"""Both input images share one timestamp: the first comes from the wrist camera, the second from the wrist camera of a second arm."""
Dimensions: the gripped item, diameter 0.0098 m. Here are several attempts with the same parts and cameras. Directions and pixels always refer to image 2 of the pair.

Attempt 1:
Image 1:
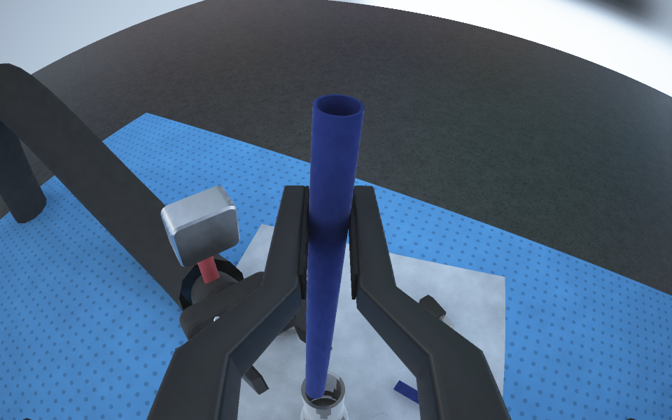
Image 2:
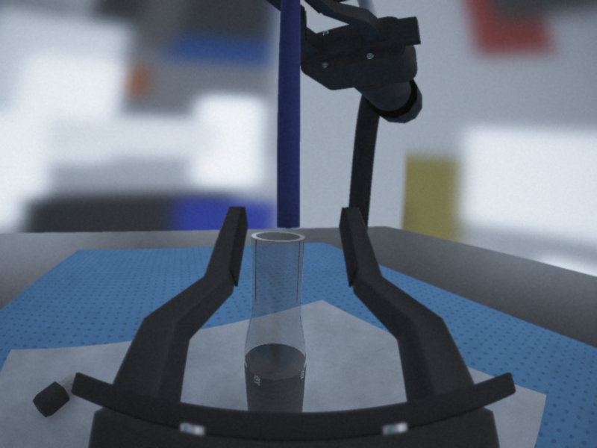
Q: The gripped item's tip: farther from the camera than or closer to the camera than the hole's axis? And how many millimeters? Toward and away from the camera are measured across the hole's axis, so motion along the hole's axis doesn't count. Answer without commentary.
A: closer, 1.1 mm
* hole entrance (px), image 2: [278, 236]
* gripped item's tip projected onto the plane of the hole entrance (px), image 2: [287, 236]

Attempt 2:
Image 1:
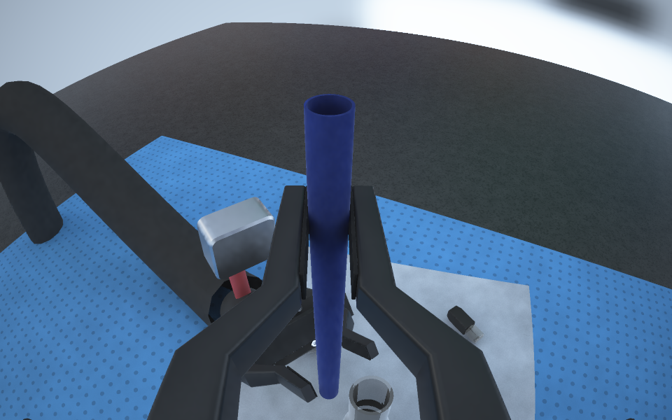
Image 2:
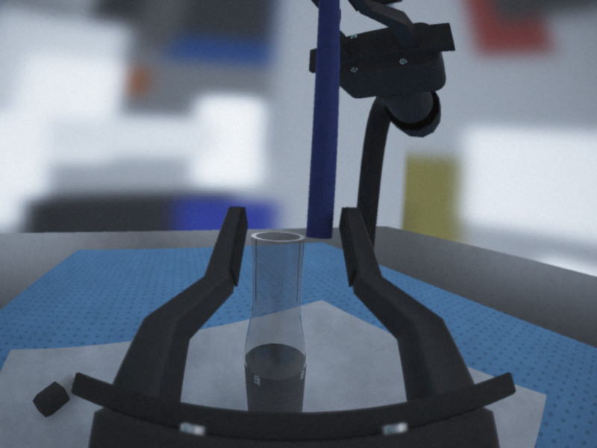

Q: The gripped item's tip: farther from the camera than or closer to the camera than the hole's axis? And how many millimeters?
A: closer, 14.4 mm
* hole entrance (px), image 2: [278, 236]
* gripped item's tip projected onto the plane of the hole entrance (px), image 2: [318, 245]
